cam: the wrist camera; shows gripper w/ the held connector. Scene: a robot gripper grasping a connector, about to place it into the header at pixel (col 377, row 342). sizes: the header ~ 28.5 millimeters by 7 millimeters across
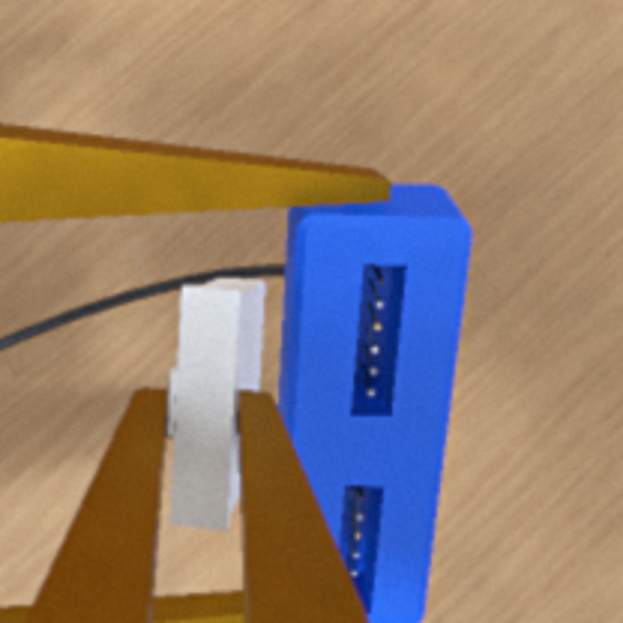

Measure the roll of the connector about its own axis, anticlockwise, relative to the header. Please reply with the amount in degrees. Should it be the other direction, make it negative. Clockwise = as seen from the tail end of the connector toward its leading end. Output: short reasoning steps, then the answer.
Across its leading end, its midline runs from [216, 369] to [260, 373]
Matched to the header, that would run from [216, 369] to [260, 373]
So it's rolled about 0°
Final answer: 0
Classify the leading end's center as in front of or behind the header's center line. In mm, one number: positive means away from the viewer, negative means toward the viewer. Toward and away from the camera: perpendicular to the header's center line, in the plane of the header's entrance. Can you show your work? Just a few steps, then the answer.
Leading end at [238, 371], header at [377, 342]
Gap along the axis ≈ 16.3 mm
Pushed straight in, it lands at [235, 323]
Its miss has a component of 44.0 px toward the viewer
Scale that way ≈ 5.34 px/mm
Offset = 44.0 / 5.34 = 8.2 mm
Final answer: -8.2
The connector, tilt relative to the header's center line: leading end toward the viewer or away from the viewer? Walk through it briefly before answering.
Leading end at [238, 371]
20 mm back along its center line: [215, 396]
If it were straight, that would be at [241, 447]
The difference has a component of 48.3 px toward the viewer
At about 6.58 px/mm, that's 48.3 / 6.58 = 7.3 mm
Its tail end leans asin(7.3 / 20) = 21° that way, so its leading end points away from the viewer
Final answer: Away
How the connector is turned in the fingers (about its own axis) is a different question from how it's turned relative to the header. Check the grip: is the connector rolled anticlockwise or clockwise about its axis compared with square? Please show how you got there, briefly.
Across its leading end, its midline runs from [216, 369] to [260, 373]
Square in the fingers, that would run from [216, 370] to [260, 373]
So it's rolled about 2° clockwise
Final answer: Clockwise
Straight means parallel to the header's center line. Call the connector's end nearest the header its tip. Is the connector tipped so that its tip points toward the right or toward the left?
Its tip points toward the right.
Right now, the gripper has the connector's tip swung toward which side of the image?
Right
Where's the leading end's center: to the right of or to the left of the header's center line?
Left
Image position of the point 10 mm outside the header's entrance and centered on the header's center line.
[387, 372]
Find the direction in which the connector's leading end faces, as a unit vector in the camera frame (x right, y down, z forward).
[0.22, -0.01, 0.98]
